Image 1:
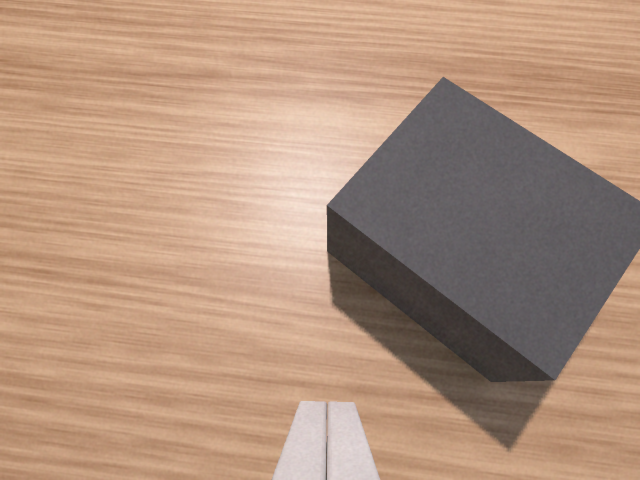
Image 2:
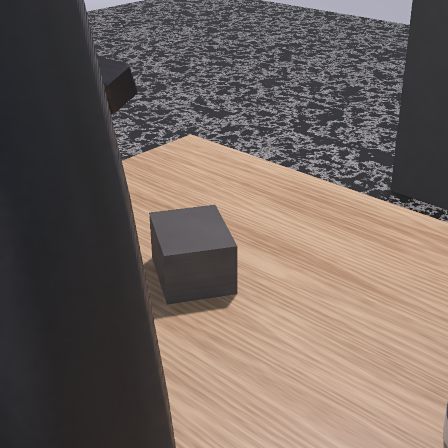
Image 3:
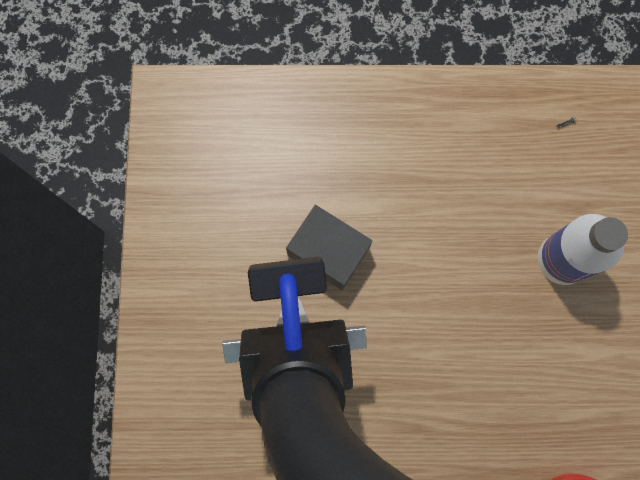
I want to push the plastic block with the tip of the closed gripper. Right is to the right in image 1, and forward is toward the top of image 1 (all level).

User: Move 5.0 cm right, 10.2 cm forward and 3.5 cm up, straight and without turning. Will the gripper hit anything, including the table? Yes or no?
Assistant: Yes

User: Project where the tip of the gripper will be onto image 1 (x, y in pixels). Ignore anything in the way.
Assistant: (511, 16)

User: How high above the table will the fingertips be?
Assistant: 5.7 cm

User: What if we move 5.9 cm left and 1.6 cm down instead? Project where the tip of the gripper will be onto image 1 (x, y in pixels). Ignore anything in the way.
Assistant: (135, 413)
